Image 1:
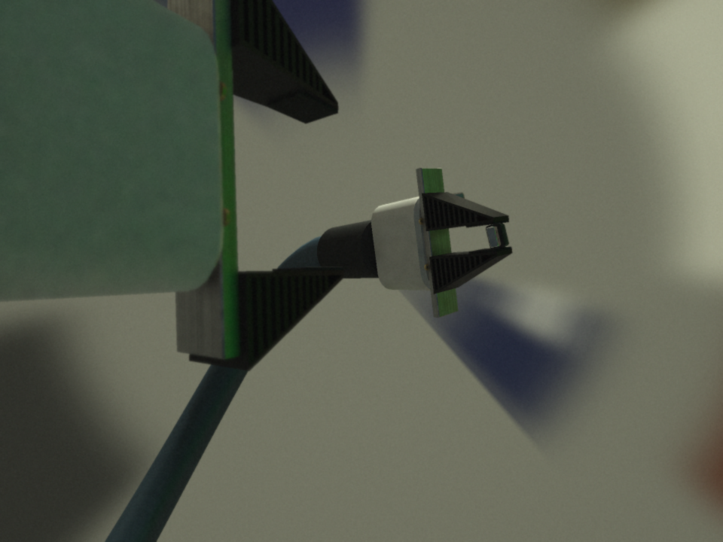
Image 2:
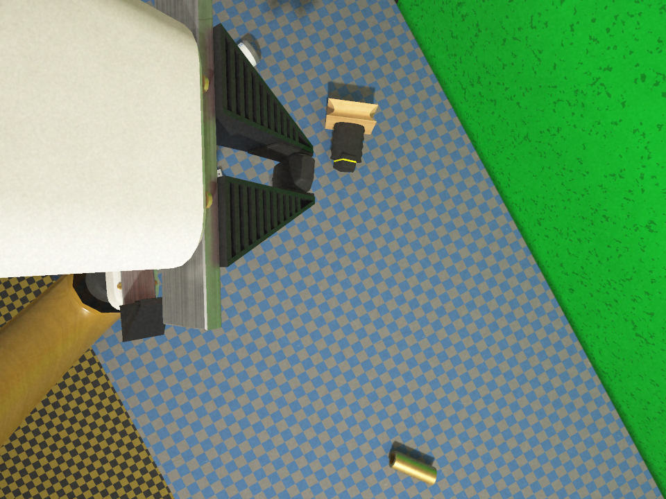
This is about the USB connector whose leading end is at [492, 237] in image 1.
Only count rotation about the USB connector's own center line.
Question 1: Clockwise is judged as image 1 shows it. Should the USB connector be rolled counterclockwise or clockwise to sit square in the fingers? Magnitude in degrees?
Clockwise, 7.1°
